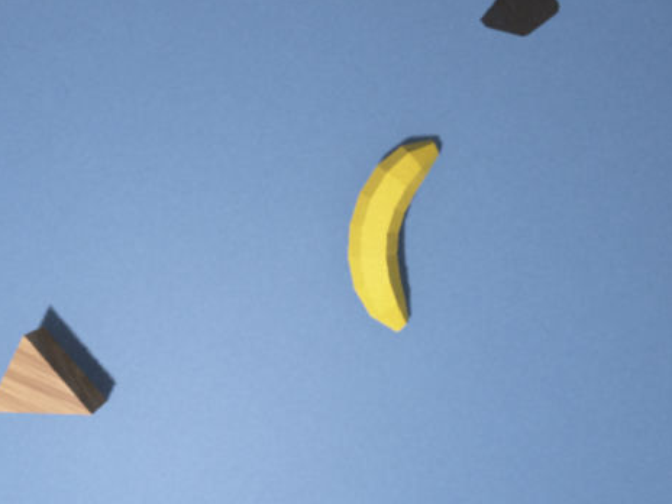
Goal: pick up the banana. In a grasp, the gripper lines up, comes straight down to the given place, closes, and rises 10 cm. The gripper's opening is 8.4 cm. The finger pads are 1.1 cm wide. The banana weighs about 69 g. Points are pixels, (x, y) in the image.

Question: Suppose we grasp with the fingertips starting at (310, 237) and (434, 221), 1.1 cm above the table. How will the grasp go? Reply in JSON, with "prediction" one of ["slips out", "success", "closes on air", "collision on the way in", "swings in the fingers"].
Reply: {"prediction": "success"}
